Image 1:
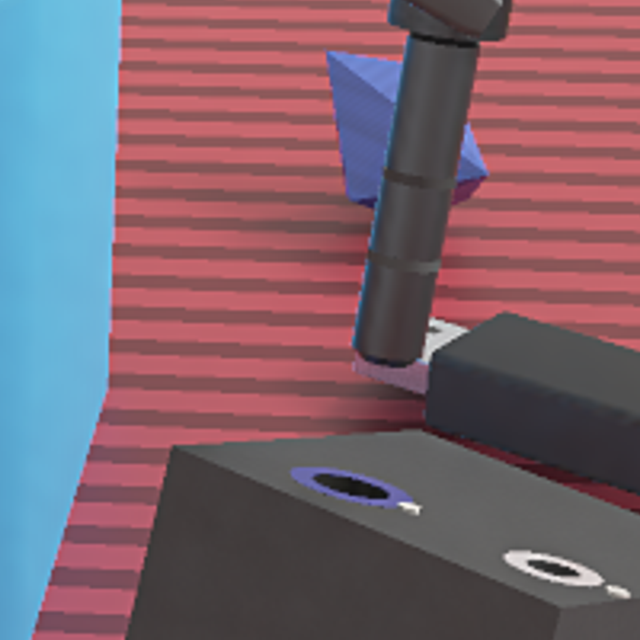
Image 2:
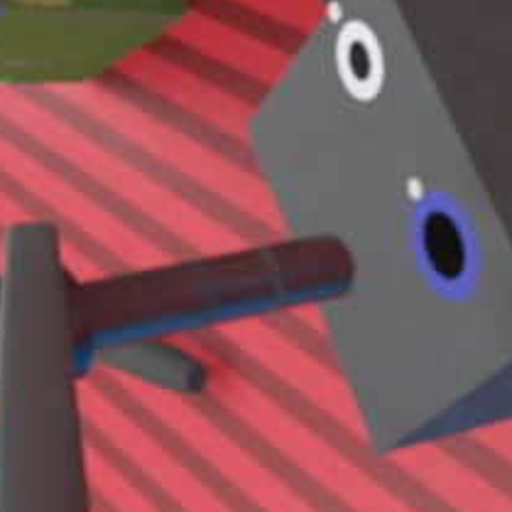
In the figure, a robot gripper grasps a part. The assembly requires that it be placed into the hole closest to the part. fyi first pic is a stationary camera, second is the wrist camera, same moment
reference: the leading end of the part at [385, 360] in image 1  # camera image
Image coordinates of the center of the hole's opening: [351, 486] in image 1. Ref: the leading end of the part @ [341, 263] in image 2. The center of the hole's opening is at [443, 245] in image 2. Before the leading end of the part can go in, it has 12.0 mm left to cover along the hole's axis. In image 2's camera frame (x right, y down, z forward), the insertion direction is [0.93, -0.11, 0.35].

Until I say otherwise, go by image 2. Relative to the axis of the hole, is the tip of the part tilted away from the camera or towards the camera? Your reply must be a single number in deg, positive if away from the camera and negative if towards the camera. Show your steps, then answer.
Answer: If it were straight, the part would be seen about 60° from end-on
It's seen about 55° from end-on
Its rear end leans 60 - 55 = 5° towards the camera, so its tip points away from the camera
Answer: 5
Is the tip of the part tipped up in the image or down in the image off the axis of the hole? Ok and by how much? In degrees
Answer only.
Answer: 0°
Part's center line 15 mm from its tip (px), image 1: [415, 197]
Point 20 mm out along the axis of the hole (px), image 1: [405, 273]
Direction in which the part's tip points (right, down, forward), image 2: [0.90, -0.09, 0.42]
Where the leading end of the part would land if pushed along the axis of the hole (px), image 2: [443, 242]
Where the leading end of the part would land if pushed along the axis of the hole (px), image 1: [352, 487]
